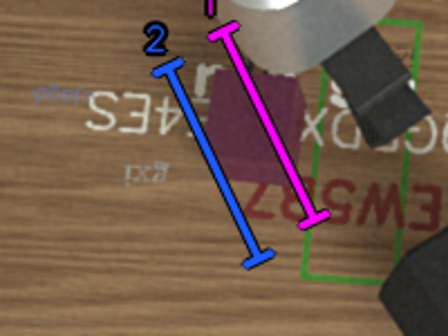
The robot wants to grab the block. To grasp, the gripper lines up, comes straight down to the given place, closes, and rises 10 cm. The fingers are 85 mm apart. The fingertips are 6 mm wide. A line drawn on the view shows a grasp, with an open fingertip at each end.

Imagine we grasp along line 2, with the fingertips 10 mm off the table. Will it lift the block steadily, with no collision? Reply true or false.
false
